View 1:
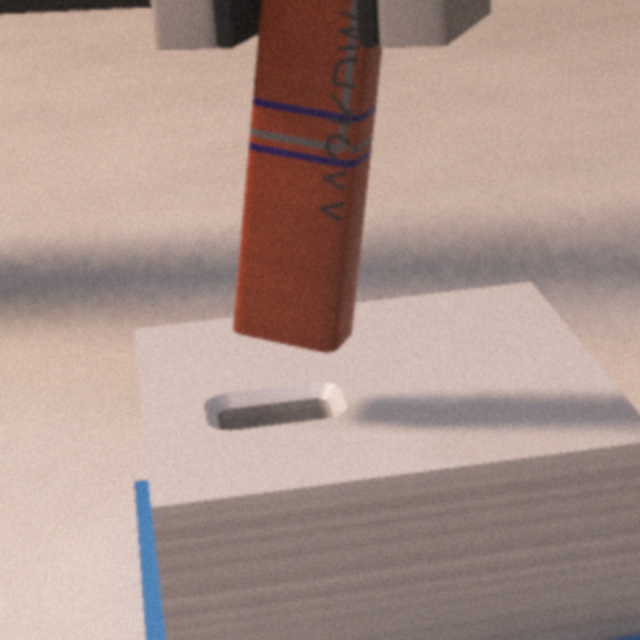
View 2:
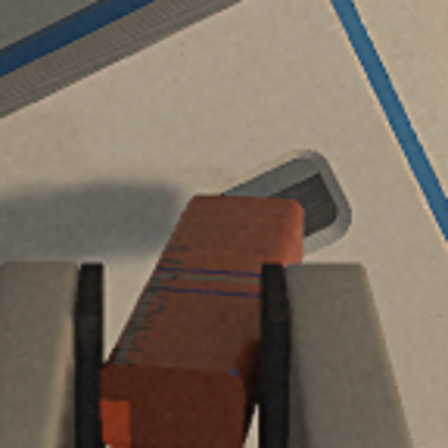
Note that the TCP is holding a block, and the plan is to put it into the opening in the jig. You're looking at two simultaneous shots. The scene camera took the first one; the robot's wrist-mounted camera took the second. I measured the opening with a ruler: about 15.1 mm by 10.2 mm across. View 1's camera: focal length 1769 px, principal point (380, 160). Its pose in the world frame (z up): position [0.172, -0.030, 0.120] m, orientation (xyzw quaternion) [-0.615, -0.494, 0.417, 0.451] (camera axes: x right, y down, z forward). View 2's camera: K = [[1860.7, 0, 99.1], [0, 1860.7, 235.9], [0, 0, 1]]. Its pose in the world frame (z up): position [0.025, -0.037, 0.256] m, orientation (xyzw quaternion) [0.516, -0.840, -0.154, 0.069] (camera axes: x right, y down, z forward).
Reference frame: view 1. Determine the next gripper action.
Tilt the block's rear end 10 degrees left and 2 degrees away from the camera, pivoting on its tip. Twist it 27 degrees counterclockwise, as seen from its rear end. Shift the block 3.1 mm left and 2.9 mm away from the camera. Then guide it straight in.
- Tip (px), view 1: (292, 332)
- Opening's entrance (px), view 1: (274, 405)
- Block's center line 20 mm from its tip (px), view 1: (306, 185)
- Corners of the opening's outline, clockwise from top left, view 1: (215, 398), (325, 384), (336, 412), (221, 427)
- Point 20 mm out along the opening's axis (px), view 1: (262, 262)
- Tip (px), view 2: (244, 232)
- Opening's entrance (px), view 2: (273, 215)
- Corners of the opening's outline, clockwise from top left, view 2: (202, 206), (310, 155), (344, 224), (237, 273)
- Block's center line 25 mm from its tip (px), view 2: (212, 311)
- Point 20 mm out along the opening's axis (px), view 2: (281, 269)
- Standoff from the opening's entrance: 11.1 mm
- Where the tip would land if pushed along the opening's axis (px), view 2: (242, 203)
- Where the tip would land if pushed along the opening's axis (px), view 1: (299, 411)
